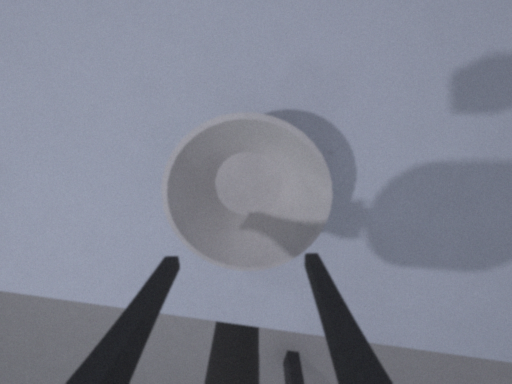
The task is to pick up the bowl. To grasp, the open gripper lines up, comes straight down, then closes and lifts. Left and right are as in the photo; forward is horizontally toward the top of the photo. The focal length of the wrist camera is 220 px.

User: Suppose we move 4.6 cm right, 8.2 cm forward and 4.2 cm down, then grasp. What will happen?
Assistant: A finger hits the bowl on the way in.

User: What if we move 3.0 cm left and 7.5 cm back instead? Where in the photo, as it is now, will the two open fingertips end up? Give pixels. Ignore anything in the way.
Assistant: (149, 351) and (252, 349)

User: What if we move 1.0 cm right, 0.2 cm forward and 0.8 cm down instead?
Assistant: (199, 249) and (319, 247)

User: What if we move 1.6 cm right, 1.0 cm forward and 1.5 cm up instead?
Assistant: (199, 263) and (344, 260)

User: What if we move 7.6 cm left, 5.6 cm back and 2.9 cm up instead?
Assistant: (31, 383) and (163, 381)
